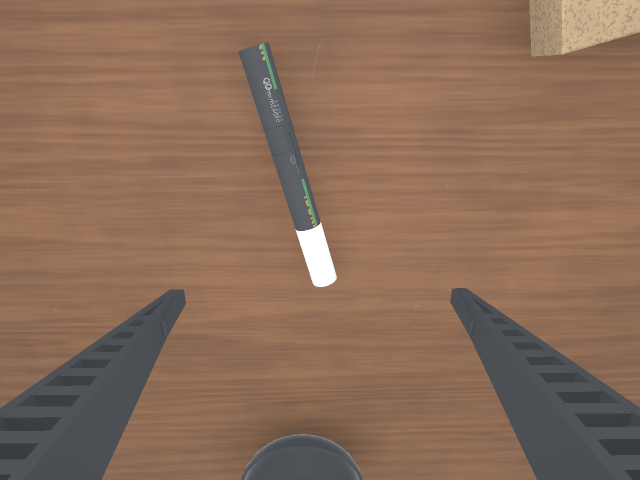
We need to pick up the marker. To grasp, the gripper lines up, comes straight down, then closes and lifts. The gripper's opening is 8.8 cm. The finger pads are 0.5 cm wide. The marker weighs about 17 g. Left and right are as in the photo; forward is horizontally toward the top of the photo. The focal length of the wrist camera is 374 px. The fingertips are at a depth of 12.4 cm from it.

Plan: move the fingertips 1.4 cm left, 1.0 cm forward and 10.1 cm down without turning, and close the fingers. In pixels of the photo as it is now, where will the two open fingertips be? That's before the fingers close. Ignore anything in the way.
(215, 182) and (371, 181)

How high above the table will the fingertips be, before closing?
1.4 cm

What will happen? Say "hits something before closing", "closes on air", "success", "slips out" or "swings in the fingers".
slips out

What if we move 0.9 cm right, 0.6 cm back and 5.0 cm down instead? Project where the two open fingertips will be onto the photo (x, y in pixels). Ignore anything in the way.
(242, 246) and (433, 245)

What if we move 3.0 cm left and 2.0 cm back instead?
(107, 344) and (356, 343)
